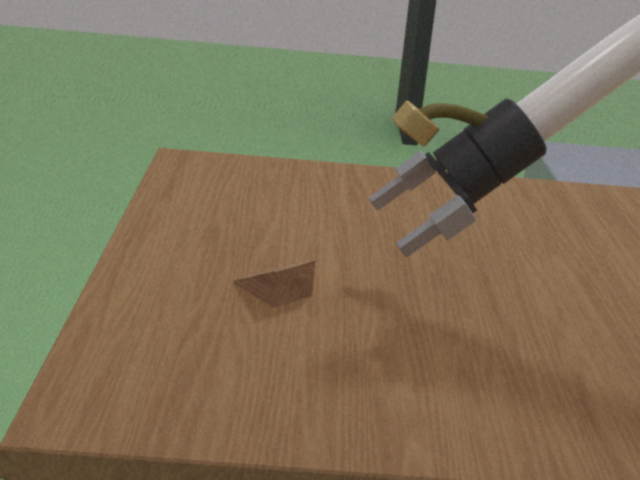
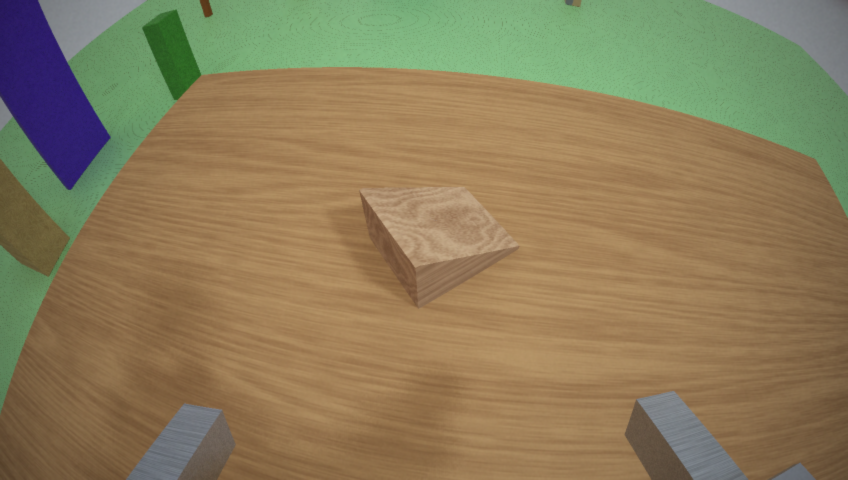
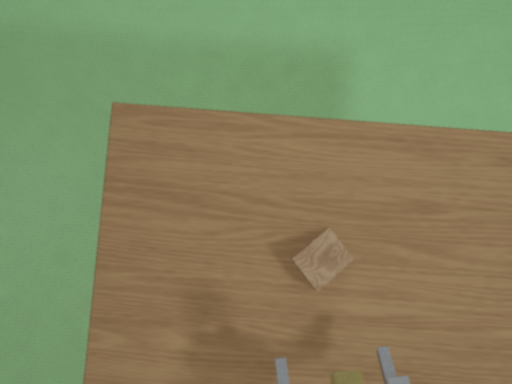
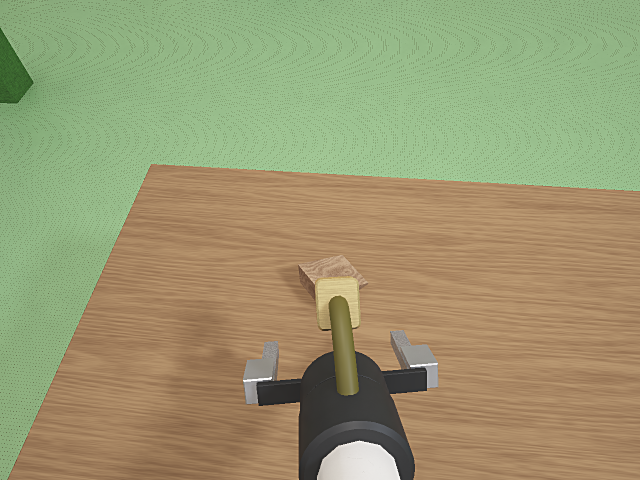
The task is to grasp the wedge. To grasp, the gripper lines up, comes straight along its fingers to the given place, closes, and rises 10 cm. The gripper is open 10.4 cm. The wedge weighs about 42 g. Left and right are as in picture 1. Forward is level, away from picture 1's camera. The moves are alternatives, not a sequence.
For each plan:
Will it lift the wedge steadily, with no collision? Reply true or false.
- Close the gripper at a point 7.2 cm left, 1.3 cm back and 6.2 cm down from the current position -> false
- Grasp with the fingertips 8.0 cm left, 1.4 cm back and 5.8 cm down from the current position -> false
